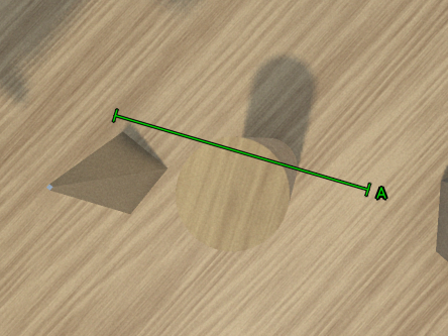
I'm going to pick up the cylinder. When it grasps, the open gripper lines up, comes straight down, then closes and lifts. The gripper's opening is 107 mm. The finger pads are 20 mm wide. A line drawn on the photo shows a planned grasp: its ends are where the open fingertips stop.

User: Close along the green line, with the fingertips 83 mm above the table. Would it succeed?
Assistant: Yes
